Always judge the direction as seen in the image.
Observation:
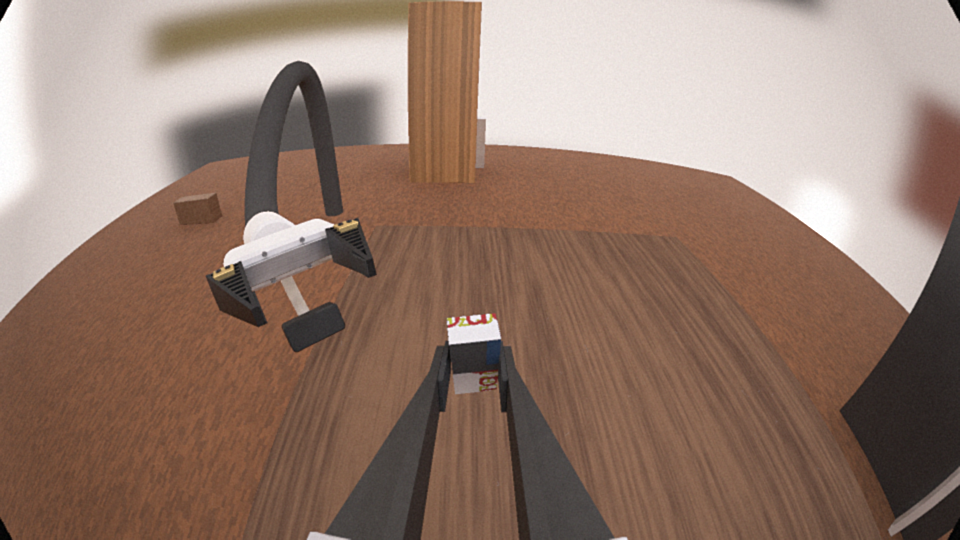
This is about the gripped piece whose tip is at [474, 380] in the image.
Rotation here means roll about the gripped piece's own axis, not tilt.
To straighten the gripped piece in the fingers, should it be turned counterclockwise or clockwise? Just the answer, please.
clockwise
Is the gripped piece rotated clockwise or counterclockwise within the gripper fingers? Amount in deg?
counterclockwise, 8°
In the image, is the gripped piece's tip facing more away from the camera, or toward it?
away
